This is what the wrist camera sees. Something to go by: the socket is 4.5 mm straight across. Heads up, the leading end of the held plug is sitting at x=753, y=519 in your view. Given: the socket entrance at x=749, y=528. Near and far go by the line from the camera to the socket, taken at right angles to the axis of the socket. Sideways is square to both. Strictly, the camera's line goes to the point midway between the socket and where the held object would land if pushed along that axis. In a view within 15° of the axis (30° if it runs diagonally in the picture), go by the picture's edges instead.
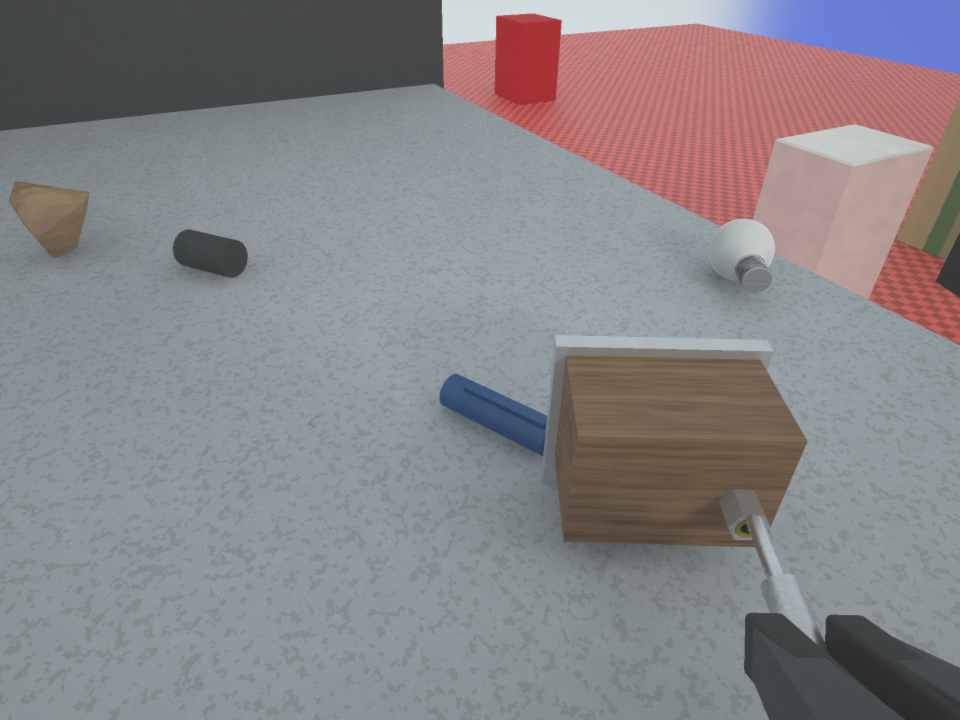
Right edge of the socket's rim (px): x=758, y=525
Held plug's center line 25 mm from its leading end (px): x=790, y=613
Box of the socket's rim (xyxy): [740, 522, 758, 533]
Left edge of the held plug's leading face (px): x=747, y=520
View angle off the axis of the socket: 54 degrees
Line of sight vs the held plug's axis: 54 degrees
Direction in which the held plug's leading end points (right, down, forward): [0.03, -0.61, 0.79]
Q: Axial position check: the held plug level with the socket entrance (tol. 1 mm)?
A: Yes
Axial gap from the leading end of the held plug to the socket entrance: 0.2 mm
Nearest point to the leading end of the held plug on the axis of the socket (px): x=749, y=528
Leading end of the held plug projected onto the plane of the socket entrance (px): x=753, y=518
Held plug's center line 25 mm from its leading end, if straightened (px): x=791, y=612
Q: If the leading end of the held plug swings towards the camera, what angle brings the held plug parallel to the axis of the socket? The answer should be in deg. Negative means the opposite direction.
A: -1
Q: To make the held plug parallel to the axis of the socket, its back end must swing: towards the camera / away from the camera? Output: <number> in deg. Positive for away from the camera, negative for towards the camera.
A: -1
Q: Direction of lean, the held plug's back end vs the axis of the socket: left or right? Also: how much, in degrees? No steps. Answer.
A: Left, 1 degree
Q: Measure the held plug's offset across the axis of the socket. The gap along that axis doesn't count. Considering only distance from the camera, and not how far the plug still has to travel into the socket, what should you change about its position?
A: Move it farther from the camera
